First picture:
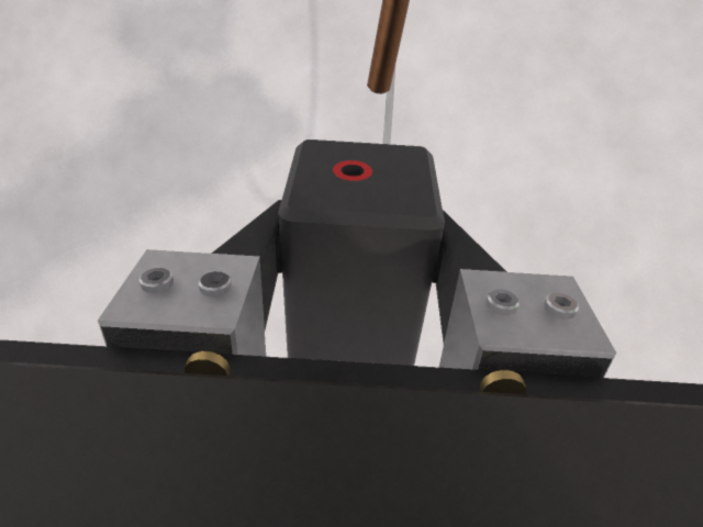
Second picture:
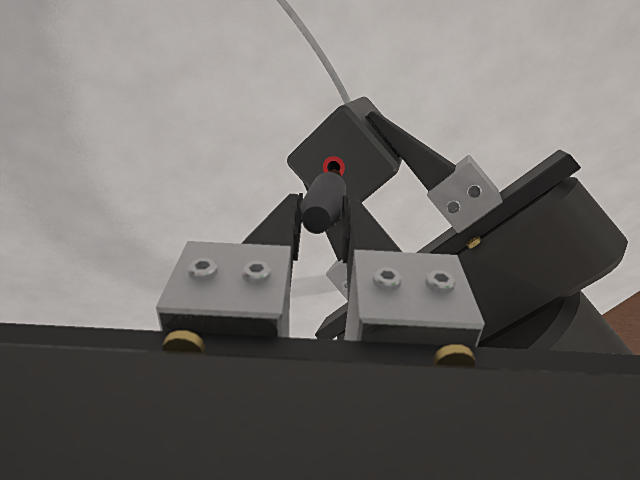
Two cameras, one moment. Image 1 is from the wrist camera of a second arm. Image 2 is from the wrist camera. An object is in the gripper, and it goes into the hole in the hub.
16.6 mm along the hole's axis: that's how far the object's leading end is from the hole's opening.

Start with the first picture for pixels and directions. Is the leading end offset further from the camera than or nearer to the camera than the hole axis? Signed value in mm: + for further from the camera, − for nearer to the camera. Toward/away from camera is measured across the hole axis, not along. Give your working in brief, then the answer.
The first picture: leading end at [377, 90], hole at [352, 170]
The second picture: leading end at [334, 175], hole at [333, 167]
Let g be the gap along the axis, d the offset away from the first picture's camera, and s the offset to the right in the first picture
s ≈ 3.5 mm
In the first picture it looks 13.5 mm out along the axis: 0.87 g + 0.5 d - 0.01 s = 13.5
In the second picture it looks 2.0 mm across the axis (down is positive): -1.0 d + 0.05 s = 2.0
Solving: g = 16.6 mm, d = -1.8 mm
So: -1.8
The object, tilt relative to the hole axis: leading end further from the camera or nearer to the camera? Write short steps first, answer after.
If it were straight, the object would be seen about 69° from end-on
It's seen about 66° from end-on
Its rear end leans 69 - 66 = 3° nearer to the camera, so its leading end points further from the camera
So: Further
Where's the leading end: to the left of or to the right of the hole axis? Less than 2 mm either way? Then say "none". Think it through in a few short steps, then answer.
Leading end at [377, 90], hole at [352, 170]
Gap along the axis ≈ 16.6 mm
Pushed straight in, it lands at [370, 176]
Its miss has a component of 18.5 px to the right
Scale that way ≈ 5.22 px/mm
Offset = 18.5 / 5.22 = 3.5 mm
So: Right
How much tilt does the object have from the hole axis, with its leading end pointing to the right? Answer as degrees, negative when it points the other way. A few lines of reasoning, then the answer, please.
Leading end at [377, 90]
10 mm back along its center line: [390, 28]
If it were straight, that would be at [383, 26]
The difference has a component of 7.1 px to the right
At about 6.48 px/mm, that's 7.1 / 6.48 = 1.1 mm
Its rear end leans asin(1.1 / 10) = 6° that way, so its leading end points to the left
So: -6
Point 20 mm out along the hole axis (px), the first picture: [358, 64]
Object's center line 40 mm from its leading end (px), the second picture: [319, 212]
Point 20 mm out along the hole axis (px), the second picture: [319, 181]
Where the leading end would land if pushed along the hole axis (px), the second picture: [344, 164]
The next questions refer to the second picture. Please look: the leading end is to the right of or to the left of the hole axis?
Right
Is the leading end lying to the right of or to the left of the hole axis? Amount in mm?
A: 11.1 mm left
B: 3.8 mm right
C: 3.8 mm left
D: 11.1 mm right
B
